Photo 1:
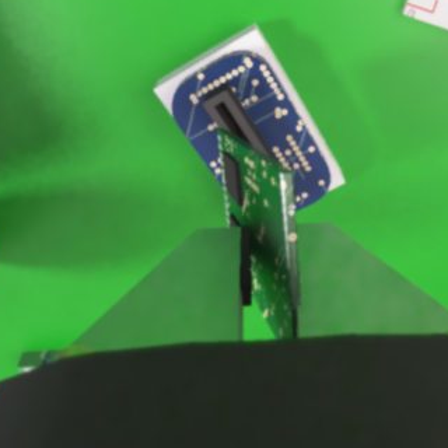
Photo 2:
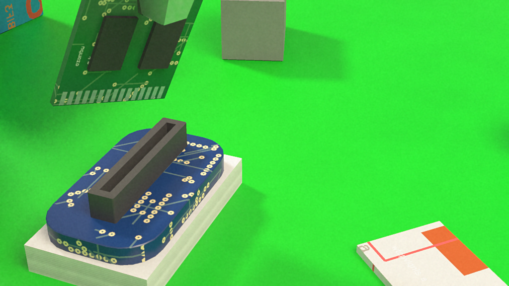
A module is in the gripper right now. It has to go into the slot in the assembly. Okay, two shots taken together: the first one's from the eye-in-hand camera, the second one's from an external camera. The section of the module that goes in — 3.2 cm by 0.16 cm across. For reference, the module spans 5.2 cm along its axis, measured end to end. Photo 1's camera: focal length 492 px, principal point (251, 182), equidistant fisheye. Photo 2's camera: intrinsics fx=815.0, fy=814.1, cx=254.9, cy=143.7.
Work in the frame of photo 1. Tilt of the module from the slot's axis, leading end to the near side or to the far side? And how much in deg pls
18.3° to the far side
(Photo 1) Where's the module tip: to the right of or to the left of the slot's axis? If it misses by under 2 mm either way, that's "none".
Left
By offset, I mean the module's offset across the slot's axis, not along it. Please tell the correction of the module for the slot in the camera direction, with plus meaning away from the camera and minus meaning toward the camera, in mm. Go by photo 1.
-4 mm
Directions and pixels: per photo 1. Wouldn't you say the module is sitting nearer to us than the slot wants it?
No
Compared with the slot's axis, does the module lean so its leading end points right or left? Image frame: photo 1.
Left
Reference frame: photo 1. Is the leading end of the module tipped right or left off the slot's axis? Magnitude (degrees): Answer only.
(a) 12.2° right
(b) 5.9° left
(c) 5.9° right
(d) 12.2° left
d
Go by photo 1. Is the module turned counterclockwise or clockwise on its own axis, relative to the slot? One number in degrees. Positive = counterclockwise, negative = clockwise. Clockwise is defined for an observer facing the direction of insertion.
-27.2
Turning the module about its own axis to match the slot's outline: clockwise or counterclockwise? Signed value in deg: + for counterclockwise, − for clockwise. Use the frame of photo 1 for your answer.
27.2
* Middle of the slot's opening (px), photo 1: (252, 154)
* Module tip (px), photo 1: (227, 194)
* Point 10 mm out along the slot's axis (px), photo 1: (253, 174)
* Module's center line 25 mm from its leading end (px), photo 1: (251, 225)
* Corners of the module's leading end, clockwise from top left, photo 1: (216, 128), (223, 127), (237, 255), (231, 256)
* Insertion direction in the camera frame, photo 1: [-0.01, -0.51, 0.86]
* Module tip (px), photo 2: (110, 100)
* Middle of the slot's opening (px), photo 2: (140, 154)
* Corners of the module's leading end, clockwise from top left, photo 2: (49, 102), (160, 95), (164, 99), (52, 107)
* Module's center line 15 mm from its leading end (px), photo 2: (129, 47)
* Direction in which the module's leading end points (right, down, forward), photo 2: [-0.37, 0.79, 0.48]
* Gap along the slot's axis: 13 mm
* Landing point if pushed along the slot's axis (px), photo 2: (115, 148)
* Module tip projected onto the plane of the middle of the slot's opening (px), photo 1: (228, 166)
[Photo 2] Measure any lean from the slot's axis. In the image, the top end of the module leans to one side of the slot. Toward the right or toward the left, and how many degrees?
Toward the right, 21.6°
